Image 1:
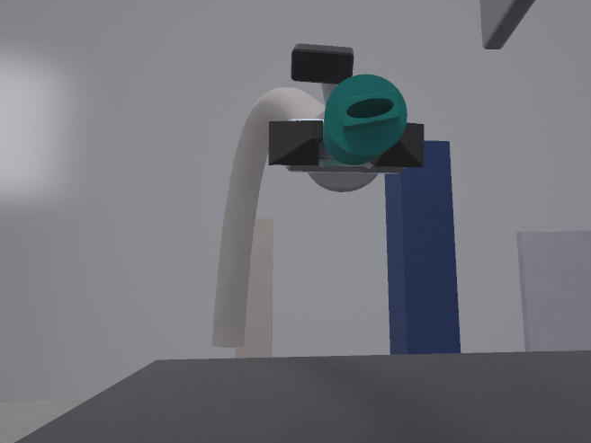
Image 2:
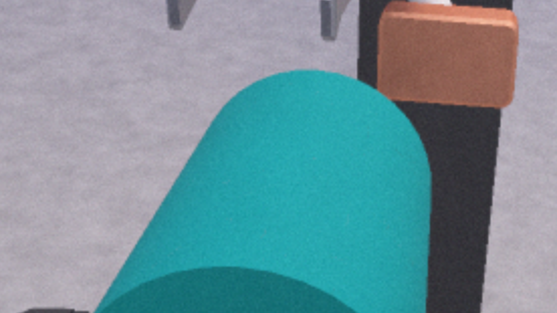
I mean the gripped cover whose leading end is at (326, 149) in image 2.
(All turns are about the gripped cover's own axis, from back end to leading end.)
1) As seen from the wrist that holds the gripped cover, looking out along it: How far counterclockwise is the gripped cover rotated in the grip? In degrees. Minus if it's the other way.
-11.2

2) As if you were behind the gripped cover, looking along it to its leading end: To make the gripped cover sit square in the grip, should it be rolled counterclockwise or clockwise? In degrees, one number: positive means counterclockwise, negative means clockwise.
11.2

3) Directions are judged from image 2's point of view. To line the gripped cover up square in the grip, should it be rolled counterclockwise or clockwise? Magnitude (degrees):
11.2 deg counterclockwise

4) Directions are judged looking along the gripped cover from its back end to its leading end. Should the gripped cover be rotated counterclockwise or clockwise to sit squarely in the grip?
counterclockwise
